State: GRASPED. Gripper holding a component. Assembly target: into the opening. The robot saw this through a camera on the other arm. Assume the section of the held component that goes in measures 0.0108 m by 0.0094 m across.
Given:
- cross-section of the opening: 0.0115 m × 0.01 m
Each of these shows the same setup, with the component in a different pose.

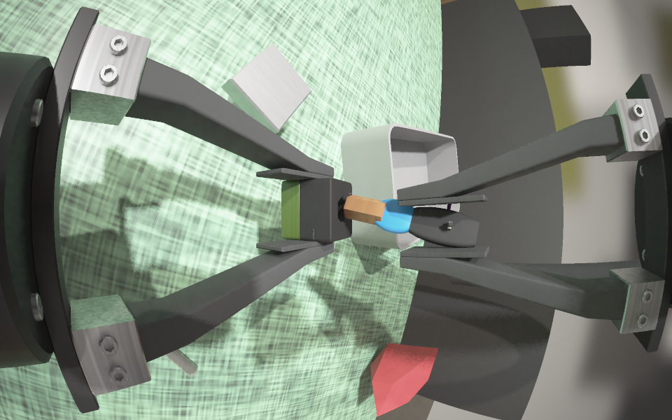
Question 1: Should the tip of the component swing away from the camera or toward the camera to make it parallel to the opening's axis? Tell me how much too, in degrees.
0 deg

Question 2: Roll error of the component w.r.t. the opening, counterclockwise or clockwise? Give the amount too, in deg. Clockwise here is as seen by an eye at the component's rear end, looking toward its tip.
18 deg clockwise

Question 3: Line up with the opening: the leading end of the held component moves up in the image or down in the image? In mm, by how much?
1.7 mm down

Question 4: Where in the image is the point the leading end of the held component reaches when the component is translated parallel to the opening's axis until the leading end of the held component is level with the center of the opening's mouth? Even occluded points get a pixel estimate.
(342, 206)

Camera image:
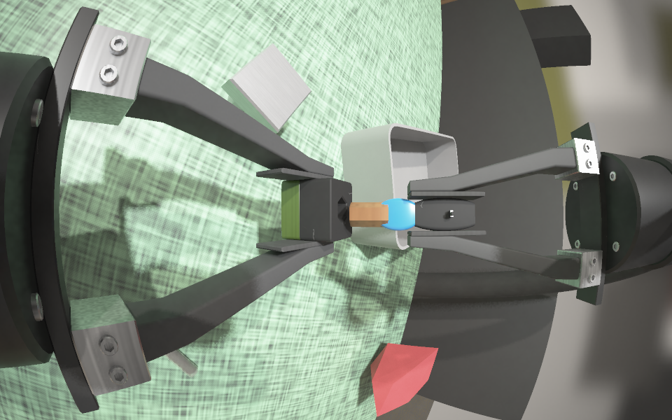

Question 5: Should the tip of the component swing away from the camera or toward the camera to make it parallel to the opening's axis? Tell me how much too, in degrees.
13 deg away

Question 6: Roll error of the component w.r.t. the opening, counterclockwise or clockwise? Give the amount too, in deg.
4 deg clockwise

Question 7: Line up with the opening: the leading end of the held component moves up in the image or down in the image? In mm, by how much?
2.0 mm up

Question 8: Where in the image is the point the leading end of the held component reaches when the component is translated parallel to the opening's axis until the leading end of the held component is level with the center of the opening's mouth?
(344, 214)

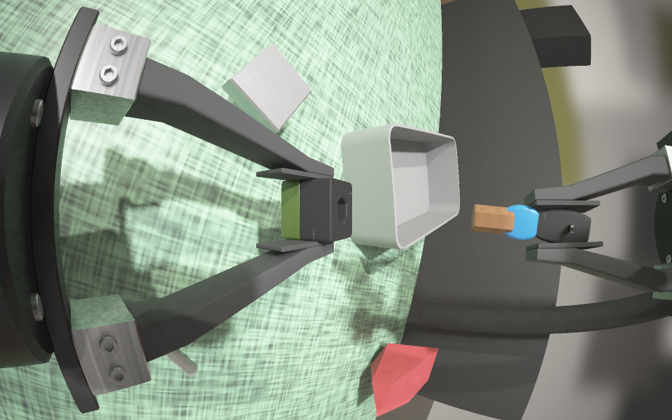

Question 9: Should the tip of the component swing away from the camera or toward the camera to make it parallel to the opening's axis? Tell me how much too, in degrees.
0 deg

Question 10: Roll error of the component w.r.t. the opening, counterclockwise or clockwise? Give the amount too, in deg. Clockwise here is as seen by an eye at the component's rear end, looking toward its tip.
5 deg counterclockwise

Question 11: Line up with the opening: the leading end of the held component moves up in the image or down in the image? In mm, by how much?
3.0 mm up

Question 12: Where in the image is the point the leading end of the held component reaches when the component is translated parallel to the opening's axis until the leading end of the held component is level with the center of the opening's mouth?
(345, 216)

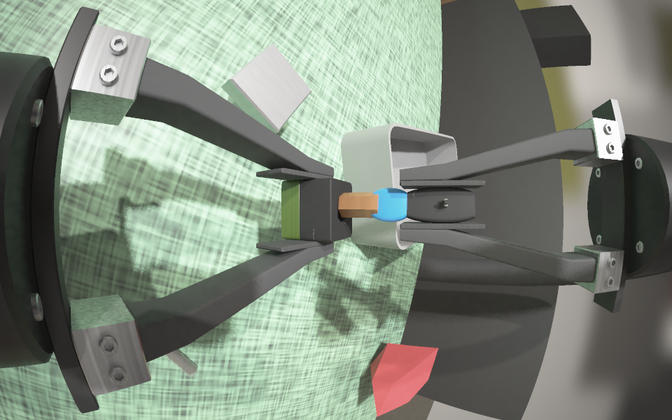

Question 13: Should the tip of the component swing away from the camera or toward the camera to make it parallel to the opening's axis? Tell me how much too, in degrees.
2 deg away

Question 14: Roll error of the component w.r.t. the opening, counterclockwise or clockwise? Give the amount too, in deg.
10 deg clockwise

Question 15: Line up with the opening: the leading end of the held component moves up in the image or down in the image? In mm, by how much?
2.2 mm down

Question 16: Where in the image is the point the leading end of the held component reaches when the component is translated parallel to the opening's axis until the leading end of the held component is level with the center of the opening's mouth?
(341, 205)

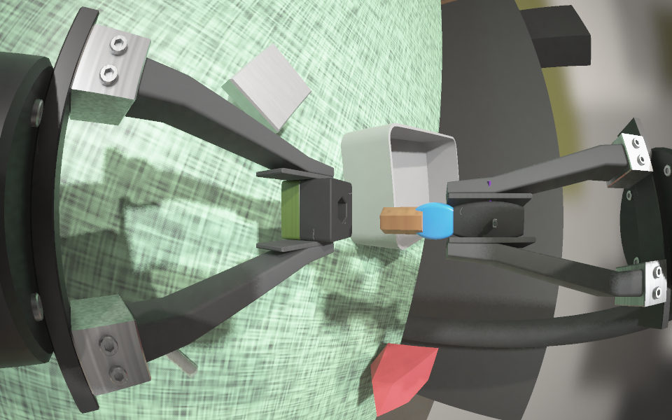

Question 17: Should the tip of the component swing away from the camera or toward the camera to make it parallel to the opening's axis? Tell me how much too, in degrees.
5 deg toward

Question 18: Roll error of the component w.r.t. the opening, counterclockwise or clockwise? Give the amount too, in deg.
7 deg counterclockwise

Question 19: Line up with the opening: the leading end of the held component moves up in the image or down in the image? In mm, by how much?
4.3 mm up

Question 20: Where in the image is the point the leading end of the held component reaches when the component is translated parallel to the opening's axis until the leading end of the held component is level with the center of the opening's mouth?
(340, 219)

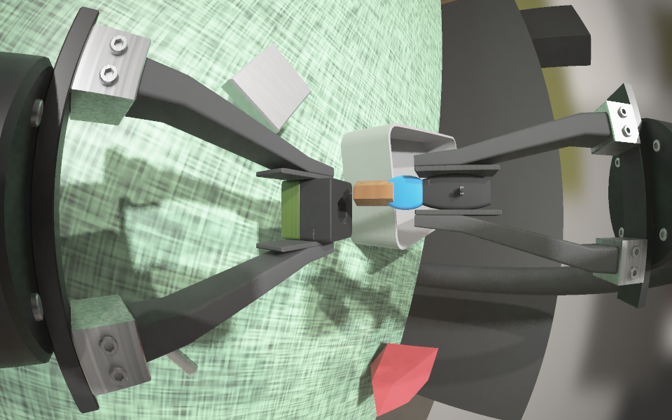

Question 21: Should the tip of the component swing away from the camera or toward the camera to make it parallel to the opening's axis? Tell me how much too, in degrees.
0 deg

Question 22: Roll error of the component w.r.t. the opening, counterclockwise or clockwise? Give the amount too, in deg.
3 deg clockwise

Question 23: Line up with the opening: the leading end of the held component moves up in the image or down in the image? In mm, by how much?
7.0 mm down

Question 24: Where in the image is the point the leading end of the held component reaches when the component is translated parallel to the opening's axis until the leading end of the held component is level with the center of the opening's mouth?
(342, 194)

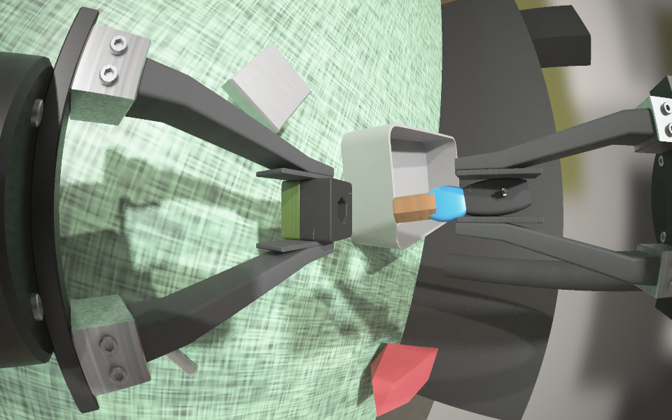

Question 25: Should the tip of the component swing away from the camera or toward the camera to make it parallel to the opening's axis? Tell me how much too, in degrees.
2 deg away

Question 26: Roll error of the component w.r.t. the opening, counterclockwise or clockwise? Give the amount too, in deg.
16 deg clockwise

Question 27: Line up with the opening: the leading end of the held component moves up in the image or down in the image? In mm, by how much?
0.1 mm up

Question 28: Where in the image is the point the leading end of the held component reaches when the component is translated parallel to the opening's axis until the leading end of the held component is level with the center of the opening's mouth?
(341, 210)

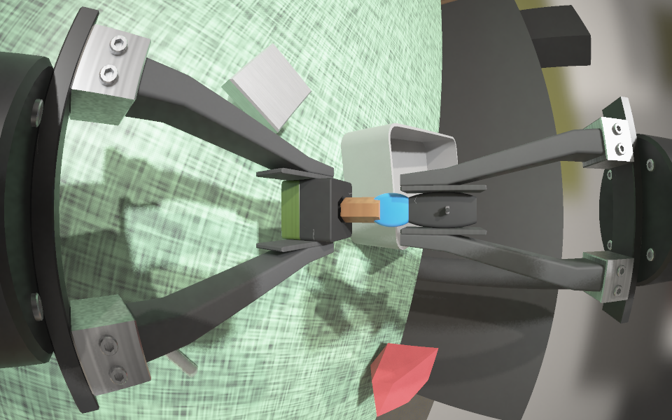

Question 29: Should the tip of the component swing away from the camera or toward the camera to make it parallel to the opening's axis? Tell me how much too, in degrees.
0 deg

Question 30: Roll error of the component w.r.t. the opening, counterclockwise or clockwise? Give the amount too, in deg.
0 deg

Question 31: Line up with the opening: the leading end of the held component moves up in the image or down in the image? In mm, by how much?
0.0 mm

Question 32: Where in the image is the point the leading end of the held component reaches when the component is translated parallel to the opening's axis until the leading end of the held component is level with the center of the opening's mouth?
(342, 210)
